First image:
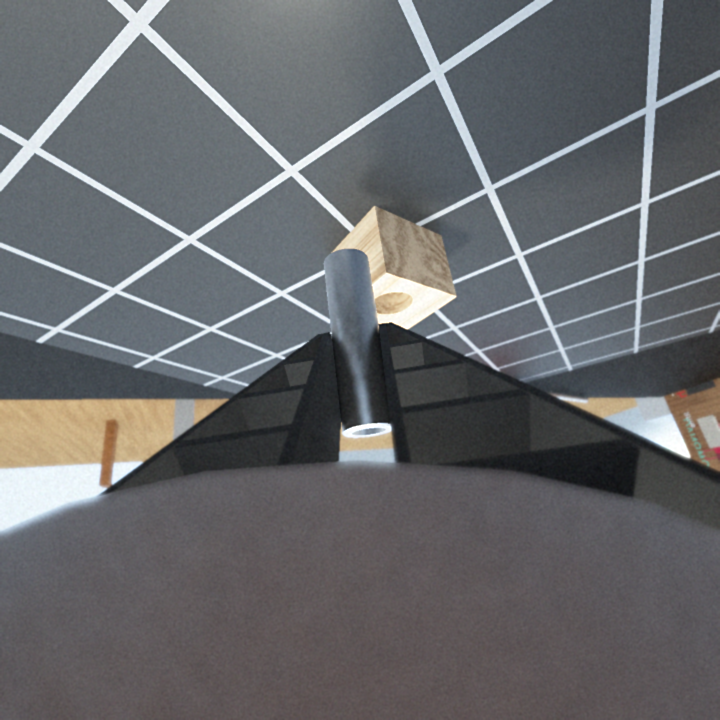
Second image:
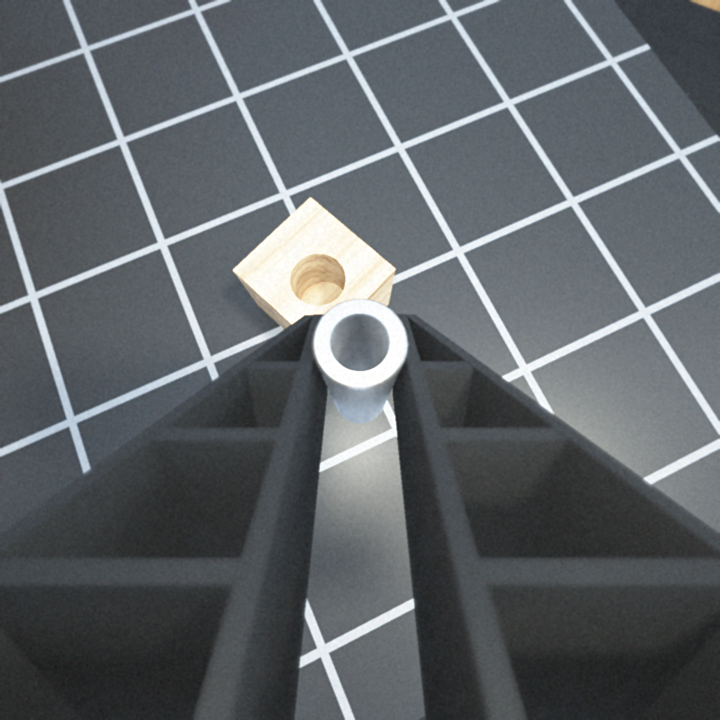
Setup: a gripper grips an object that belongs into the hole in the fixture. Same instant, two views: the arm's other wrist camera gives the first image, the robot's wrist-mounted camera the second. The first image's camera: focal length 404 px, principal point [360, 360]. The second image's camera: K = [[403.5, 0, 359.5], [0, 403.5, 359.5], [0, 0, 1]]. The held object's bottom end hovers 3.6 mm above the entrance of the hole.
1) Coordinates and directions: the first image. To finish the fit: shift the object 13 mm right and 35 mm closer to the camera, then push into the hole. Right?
Not yet. That move goes the wrong way. Move the object 13 mm right and 35 mm farther from the camera. Then guide it straight in.
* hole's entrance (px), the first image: [391, 303]
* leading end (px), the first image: [346, 262]
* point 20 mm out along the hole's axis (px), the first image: [399, 350]
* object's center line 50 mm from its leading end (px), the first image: [367, 424]
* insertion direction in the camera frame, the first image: [-0.12, -0.91, 0.39]
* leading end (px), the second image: [360, 397]
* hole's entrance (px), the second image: [317, 279]
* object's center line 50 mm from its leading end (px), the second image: [359, 345]
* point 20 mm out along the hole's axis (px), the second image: [309, 246]
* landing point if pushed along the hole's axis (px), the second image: [360, 399]
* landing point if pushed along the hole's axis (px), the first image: [344, 252]
